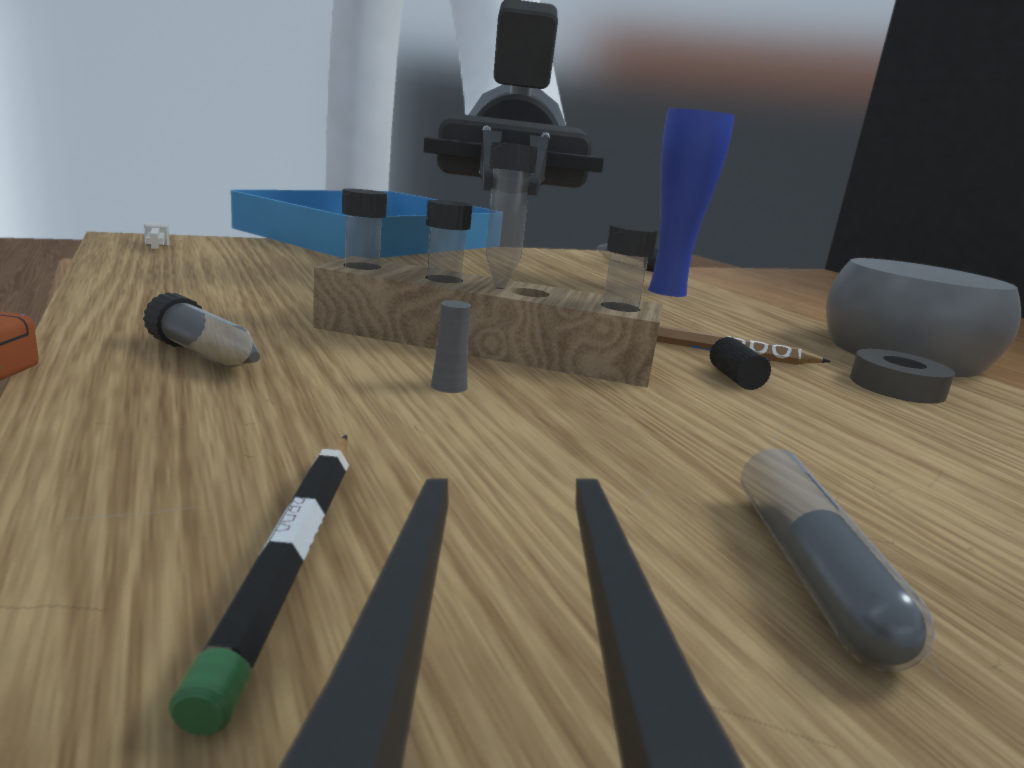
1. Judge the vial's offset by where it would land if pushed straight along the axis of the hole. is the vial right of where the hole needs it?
no
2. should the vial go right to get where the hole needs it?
yes
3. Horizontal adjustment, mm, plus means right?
13.9 mm
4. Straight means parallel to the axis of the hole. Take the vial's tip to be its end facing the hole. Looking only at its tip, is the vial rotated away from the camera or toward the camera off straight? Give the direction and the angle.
Toward the camera, 4°
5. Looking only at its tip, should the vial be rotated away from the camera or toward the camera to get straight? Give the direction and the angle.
Away from the camera, 4°
